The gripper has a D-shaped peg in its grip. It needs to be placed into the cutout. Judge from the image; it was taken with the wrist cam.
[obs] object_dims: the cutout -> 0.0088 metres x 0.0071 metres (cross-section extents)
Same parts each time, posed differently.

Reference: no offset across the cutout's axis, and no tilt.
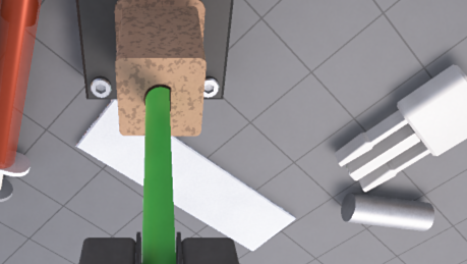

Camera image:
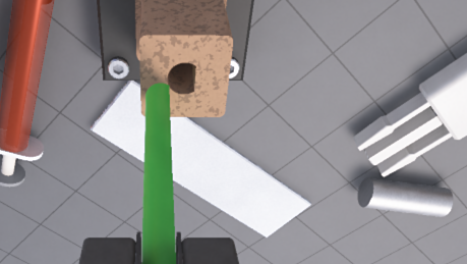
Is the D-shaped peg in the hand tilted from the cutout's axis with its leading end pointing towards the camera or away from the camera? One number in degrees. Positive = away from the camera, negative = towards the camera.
0
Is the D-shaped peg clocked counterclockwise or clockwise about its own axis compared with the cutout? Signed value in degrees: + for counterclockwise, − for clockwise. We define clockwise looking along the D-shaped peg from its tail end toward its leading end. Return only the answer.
0
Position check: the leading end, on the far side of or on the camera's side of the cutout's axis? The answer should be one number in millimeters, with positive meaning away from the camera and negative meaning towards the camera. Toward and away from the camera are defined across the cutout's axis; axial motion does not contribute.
4
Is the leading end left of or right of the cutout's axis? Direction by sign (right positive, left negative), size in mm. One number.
-6
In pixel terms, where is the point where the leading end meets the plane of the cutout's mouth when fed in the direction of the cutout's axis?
(160, 94)
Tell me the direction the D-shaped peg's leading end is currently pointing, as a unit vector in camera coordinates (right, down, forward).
[0.00, -0.73, 0.69]

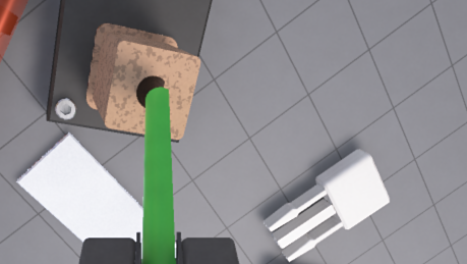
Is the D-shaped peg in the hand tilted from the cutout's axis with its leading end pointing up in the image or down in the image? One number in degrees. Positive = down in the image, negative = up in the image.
-19
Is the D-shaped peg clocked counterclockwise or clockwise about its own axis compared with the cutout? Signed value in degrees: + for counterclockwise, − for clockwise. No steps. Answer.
15
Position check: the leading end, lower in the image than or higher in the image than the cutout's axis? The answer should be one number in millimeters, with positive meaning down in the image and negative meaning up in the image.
1
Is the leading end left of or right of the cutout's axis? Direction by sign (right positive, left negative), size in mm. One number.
1
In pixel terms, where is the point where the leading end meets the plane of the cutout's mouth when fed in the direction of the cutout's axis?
(156, 96)
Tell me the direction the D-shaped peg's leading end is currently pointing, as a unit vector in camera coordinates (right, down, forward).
[0.00, -0.71, 0.70]

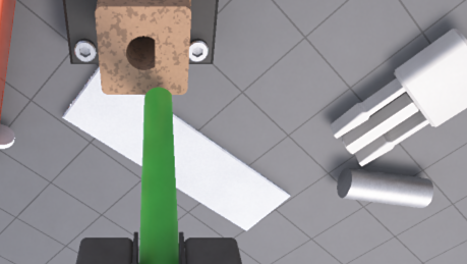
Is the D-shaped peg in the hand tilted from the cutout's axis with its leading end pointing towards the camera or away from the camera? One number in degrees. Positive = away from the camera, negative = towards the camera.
0
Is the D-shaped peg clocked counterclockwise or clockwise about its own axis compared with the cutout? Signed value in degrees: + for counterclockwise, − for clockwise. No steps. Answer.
-26
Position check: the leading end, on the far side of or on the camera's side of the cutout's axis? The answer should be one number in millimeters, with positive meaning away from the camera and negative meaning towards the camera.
11
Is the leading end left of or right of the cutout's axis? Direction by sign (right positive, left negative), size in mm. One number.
4
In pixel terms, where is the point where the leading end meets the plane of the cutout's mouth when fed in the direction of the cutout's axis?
(158, 95)
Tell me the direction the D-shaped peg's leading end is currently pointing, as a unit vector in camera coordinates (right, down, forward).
[0.00, -0.71, 0.70]

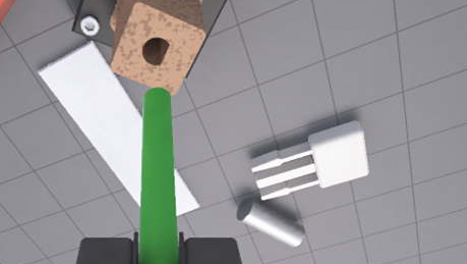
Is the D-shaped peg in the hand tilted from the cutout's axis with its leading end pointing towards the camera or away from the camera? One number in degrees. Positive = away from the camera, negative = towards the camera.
0
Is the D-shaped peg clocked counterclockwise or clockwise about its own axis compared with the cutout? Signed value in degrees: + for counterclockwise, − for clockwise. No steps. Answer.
0
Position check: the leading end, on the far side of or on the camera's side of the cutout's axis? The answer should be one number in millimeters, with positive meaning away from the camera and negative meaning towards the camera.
0
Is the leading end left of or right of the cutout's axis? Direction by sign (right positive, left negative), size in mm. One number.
0
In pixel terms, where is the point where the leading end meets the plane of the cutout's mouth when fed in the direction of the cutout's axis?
(157, 52)
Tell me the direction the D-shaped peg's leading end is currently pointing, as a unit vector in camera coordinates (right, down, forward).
[0.00, -0.71, 0.70]

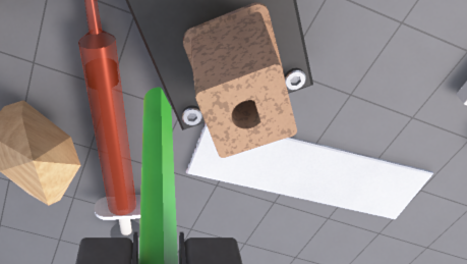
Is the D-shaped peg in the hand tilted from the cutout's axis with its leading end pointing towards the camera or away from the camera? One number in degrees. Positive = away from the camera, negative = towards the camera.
0
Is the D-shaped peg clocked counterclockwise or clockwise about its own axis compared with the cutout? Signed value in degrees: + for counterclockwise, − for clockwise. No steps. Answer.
3
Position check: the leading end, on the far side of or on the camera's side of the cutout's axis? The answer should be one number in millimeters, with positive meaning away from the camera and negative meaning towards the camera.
-9
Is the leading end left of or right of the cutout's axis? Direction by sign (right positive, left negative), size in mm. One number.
-23
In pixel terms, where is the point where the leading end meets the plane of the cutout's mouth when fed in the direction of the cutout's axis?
(158, 99)
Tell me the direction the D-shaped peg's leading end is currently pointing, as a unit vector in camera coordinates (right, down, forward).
[0.00, -0.71, 0.70]

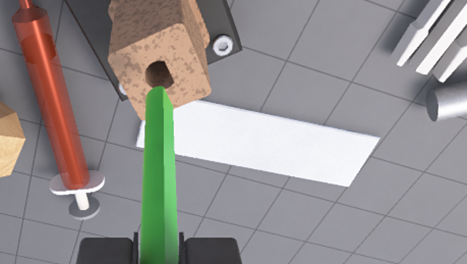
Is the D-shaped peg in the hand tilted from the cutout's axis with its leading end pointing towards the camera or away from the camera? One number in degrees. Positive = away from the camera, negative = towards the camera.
0
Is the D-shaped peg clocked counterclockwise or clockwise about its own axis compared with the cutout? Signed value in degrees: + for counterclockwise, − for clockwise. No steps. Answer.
0
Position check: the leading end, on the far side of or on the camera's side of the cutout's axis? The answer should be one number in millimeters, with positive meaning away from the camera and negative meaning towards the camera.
0
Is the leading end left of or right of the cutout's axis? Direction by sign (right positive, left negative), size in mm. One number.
0
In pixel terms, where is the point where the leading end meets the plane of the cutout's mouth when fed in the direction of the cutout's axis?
(160, 75)
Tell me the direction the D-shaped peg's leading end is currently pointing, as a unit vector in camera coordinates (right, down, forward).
[0.01, -0.71, 0.70]

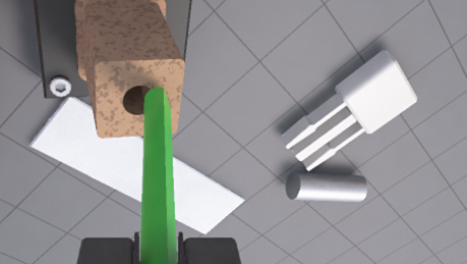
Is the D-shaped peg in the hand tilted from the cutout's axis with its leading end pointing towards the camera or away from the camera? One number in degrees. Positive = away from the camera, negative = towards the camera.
6
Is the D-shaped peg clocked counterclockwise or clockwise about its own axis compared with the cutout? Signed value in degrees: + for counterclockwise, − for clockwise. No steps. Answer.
21
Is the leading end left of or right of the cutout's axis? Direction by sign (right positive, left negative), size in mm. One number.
5
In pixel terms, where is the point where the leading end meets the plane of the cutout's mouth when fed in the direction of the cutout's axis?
(158, 98)
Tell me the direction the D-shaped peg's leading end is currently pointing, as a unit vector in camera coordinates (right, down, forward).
[0.00, -0.71, 0.70]
